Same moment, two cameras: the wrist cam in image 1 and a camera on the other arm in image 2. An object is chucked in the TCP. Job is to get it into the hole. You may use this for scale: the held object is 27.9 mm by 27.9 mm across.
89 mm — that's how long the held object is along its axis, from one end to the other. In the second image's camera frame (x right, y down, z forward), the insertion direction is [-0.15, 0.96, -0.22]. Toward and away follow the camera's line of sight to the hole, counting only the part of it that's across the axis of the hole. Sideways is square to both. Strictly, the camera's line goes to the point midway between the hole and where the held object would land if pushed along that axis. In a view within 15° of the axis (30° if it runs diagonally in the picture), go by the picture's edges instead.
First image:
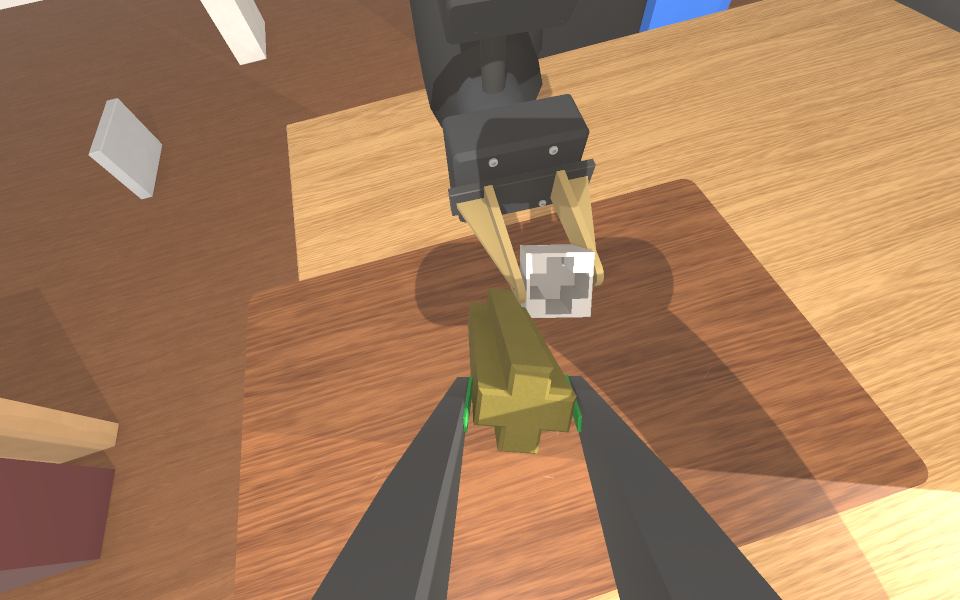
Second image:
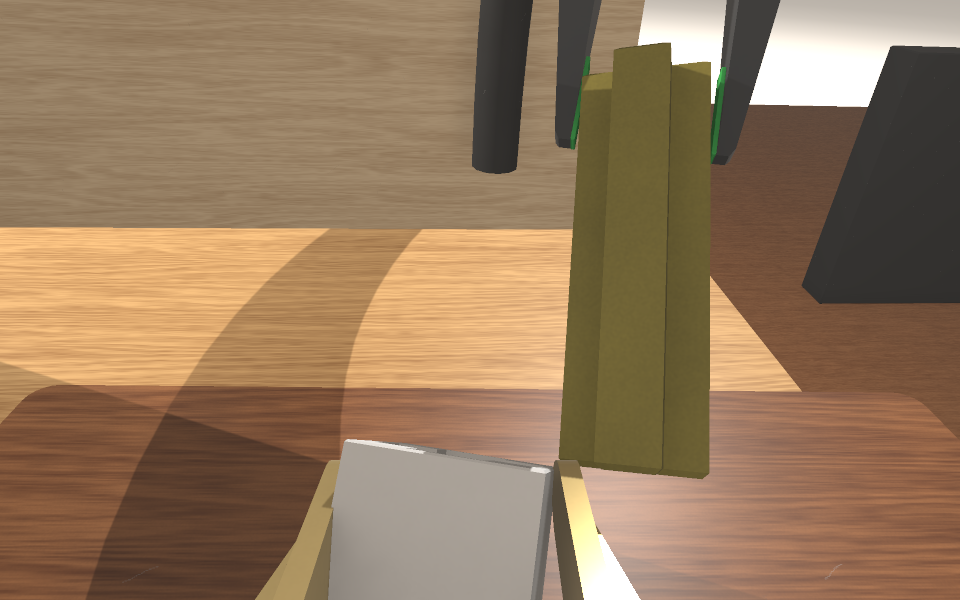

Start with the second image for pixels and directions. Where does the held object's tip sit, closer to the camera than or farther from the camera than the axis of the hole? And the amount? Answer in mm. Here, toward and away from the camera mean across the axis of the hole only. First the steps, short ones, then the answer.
The second image: tip at (633, 471), hole at (462, 454)
The first image: tip at (496, 314), hole at (559, 286)
Let g be the gap along the axis, d the offset away from the second image's camera, and s the offset to the right in the second image
s ≈ 32.6 mm
In the second image it looks 1.7 mm out along the axis: 1.0 g + 0.03 d = 1.7
In the first image it looks -9.2 mm out along the axis: 0.31 g + 0.76 d - 0.58 s = -9.2
Solving: g = 1.3 mm, d = 12.2 mm
Answer: farther, 12.2 mm
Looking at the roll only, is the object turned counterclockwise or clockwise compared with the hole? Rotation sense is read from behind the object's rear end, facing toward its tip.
clockwise
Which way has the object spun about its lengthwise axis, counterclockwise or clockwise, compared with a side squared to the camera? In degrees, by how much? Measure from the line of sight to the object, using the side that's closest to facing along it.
clockwise, 4°
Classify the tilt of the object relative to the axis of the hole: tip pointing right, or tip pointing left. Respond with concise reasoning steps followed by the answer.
Tip at (633, 471)
50 mm back along its center line: (641, 235)
If it were straight, that would be at (653, 235)
The difference has a component of 12.5 px left
At about 4.71 px/mm, that's 12.5 / 4.71 = 2.7 mm
Its rear end leans asin(2.7 / 50) = 3° that way, so its tip points right
Answer: right
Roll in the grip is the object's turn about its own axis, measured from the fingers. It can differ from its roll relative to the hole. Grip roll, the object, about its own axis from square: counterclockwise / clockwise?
clockwise
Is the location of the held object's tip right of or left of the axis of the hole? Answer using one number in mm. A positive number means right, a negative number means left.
32.6
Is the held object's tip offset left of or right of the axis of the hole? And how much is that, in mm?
right, 32.6 mm
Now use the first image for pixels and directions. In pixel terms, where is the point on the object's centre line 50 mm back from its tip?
(508, 355)
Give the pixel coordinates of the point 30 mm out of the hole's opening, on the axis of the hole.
(573, 302)
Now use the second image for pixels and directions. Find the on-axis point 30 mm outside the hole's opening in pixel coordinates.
(486, 299)
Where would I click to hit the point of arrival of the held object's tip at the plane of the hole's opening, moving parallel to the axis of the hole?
(632, 479)
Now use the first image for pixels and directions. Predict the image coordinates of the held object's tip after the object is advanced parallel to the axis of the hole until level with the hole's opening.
(496, 314)
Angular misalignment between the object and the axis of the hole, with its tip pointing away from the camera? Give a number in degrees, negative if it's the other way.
-1
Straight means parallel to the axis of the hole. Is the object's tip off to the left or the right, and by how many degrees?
The left, 3°
